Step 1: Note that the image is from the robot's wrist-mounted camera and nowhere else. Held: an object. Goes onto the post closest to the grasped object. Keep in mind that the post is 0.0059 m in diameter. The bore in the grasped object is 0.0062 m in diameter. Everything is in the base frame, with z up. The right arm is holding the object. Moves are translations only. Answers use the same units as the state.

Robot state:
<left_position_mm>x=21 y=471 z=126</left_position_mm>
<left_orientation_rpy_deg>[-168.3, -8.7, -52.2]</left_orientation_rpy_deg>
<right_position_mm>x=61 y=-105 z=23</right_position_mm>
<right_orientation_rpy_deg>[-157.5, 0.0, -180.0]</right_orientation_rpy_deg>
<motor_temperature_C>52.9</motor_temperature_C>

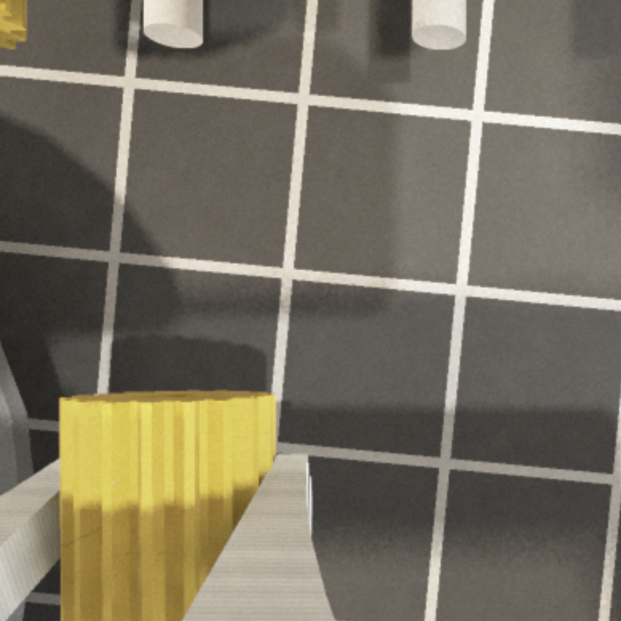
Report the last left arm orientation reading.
[-168.3, -8.7, -52.2]

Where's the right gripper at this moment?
x=61 y=-105 z=23
